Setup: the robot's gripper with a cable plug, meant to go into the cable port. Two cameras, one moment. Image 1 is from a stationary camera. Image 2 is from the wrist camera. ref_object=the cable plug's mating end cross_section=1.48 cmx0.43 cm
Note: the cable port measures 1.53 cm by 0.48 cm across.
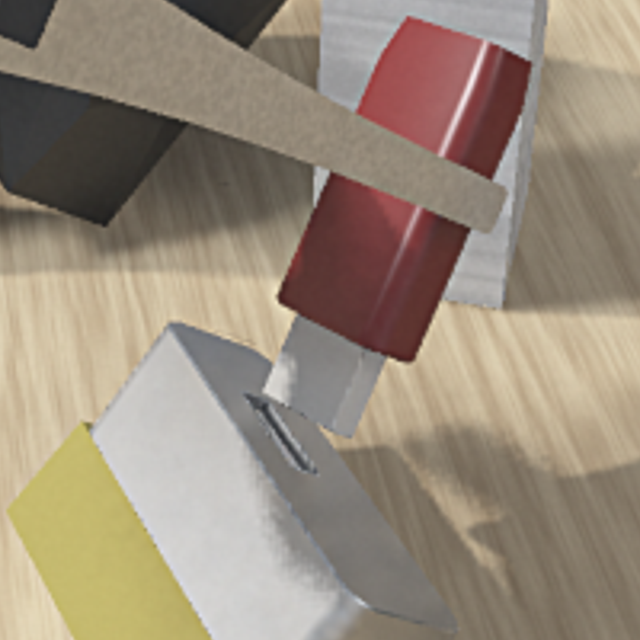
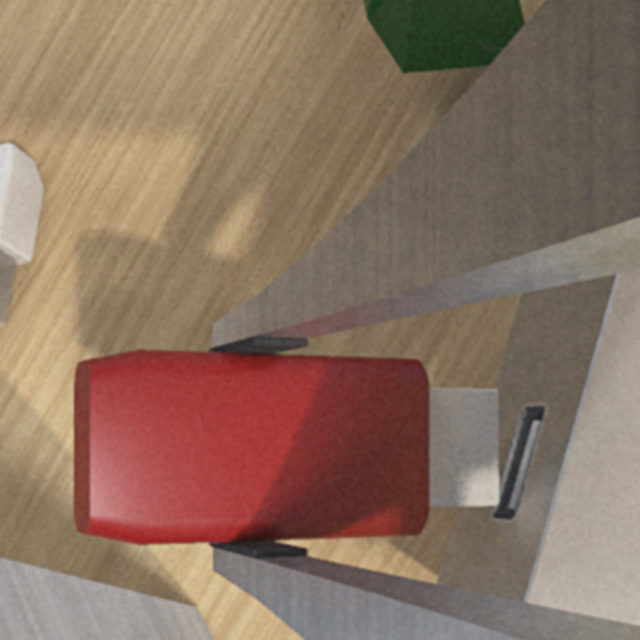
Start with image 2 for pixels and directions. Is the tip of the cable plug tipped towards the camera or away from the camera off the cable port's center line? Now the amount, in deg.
away, 5°
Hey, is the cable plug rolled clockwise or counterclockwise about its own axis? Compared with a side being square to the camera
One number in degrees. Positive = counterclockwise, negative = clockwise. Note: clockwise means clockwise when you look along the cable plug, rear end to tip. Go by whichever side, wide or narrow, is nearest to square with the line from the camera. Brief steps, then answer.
Across its tip, its midline runs from (490, 389) to (490, 505)
Square to the camera, that would run from (490, 389) to (490, 505)
So it's rolled about 0°
Answer: 0
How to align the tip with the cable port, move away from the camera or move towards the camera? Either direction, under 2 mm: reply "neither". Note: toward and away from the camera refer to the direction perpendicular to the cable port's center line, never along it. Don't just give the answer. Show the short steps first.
Image 2: tip at (490, 447), cable port at (518, 462)
Image 1: tip at (306, 415), cable port at (280, 433)
Let g be the gap along the axis, d the offset away from image 2's camera, and s the offset downward in image 2
s ≈ -0.4 mm
In image 2 it looks 4.0 mm out along the axis: 0.84 g + 0.55 d = 4.0
In image 1 it looks 1.3 mm across the axis (right is positive): 0.83 d - 0.56 s = 1.3
Solving: g = 3.9 mm, d = 1.3 mm
Answer: neither
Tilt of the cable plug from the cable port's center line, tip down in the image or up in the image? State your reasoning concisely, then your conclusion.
Tip at (490, 447)
50 mm back along its center line: (106, 447)
If it were straight, that would be at (129, 302)
The difference has a component of 141.5 px down in the image
At about 8.95 px/mm, that's 141.5 / 8.95 = 15.8 mm
Its rear end leans asin(15.8 / 50) = 18° that way, so its tip points up in the image
Answer: up
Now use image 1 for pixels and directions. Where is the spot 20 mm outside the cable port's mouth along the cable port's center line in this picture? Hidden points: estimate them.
(370, 315)
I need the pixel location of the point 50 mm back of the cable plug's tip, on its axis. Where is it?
(460, 58)
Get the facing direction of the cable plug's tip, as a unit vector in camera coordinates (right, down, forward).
[-0.39, 0.92, 0.02]
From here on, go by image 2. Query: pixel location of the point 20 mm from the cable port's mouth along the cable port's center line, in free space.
(387, 409)
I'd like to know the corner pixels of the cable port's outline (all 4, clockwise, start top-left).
(523, 406), (546, 405), (513, 520), (491, 518)
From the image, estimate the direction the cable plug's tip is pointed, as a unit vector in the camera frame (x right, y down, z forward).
[0.93, 0.00, 0.36]
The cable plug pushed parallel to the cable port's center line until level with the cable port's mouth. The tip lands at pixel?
(514, 457)
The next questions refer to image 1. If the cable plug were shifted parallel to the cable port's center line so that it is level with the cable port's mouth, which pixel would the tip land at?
(288, 438)
